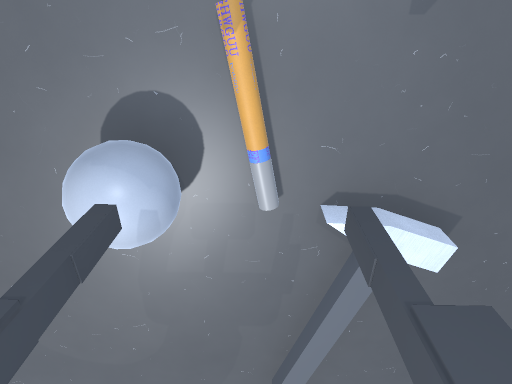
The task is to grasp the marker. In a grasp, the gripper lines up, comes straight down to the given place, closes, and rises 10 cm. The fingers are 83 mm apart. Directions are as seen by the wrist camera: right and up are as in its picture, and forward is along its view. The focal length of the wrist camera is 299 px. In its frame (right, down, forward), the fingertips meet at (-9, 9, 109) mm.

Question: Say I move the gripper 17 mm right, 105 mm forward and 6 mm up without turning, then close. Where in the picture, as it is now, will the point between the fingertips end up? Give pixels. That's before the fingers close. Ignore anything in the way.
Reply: (267, 196)

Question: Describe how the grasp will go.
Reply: The fingers miss it, and close on air.
